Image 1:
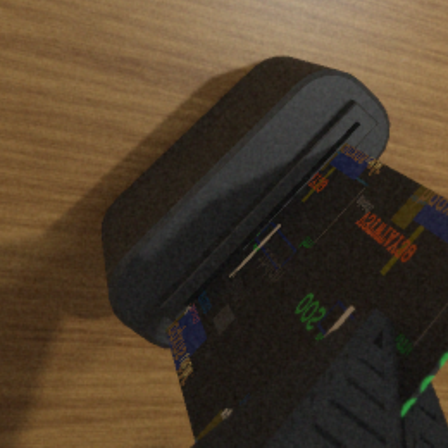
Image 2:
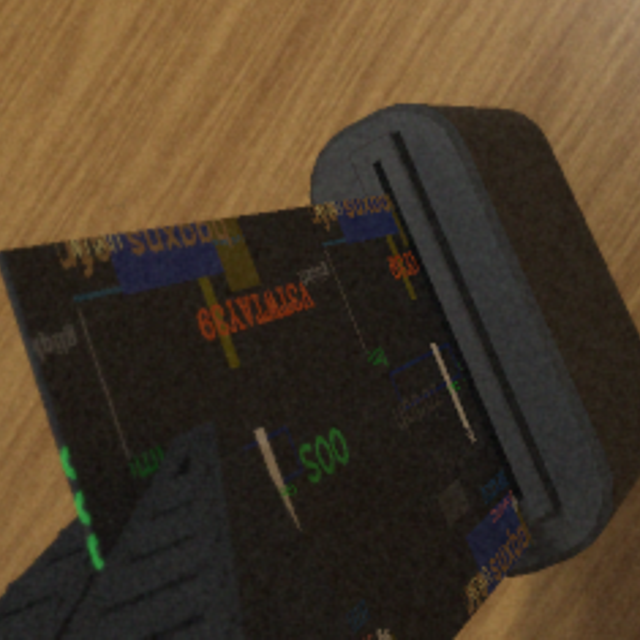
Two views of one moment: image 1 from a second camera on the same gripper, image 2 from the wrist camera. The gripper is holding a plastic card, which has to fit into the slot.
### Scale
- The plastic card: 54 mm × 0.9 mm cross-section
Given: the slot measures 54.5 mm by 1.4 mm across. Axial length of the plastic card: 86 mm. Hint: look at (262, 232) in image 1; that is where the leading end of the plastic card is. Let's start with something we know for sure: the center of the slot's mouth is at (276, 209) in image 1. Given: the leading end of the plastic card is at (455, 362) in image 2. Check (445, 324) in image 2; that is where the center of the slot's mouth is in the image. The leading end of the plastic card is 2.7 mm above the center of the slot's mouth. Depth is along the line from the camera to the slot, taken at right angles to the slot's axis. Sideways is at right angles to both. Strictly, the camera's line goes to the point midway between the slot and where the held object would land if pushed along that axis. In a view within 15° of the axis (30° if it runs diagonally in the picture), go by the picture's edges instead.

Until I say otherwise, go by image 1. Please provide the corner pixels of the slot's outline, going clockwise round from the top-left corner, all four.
(354, 123), (358, 127), (191, 304), (186, 301)
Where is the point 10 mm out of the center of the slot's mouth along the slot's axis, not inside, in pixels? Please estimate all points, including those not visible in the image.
(287, 220)
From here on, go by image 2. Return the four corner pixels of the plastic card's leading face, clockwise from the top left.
(387, 204), (391, 202), (529, 532), (523, 534)
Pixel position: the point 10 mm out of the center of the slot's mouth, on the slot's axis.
(421, 335)
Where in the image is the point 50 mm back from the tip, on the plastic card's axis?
(302, 449)
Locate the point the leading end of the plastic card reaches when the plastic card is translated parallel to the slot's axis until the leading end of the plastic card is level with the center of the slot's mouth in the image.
(461, 359)
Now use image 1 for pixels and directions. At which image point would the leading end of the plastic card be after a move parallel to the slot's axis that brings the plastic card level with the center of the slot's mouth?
(259, 229)
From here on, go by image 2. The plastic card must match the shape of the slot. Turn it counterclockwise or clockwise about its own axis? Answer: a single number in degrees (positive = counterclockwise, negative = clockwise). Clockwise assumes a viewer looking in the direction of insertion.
+1
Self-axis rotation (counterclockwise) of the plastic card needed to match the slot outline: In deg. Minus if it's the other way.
+1
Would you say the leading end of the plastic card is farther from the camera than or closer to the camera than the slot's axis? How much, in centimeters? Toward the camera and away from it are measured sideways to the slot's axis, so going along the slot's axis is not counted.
Closer, 0.01 cm
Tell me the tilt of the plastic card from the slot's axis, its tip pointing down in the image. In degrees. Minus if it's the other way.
0
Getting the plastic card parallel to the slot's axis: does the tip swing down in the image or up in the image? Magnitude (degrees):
0 degrees
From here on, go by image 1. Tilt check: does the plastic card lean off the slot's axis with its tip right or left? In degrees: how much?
0 degrees
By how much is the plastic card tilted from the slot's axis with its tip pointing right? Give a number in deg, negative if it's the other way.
0
